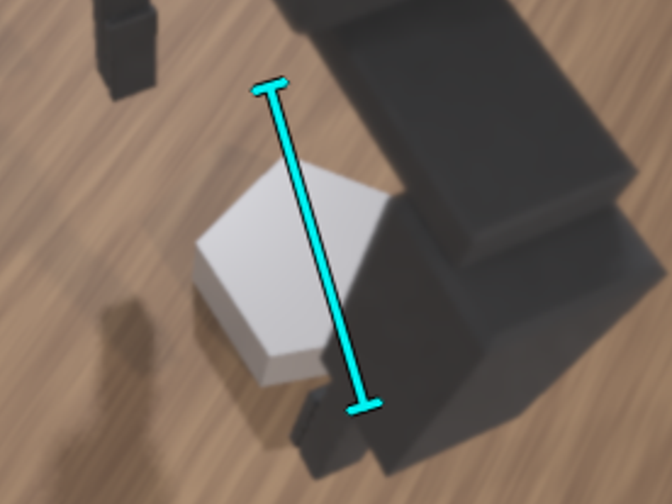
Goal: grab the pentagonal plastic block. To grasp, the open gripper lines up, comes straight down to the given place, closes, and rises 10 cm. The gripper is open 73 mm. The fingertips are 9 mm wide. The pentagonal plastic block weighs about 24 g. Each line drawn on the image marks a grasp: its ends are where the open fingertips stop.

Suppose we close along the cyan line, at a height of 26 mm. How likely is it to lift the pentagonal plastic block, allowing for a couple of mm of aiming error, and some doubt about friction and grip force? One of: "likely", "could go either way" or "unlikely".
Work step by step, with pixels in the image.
Open fingertips: (269, 86) and (364, 406)
Way in: clear.
Between the pads: nothing. They close 8 mm short of it.
Answer: unlikely
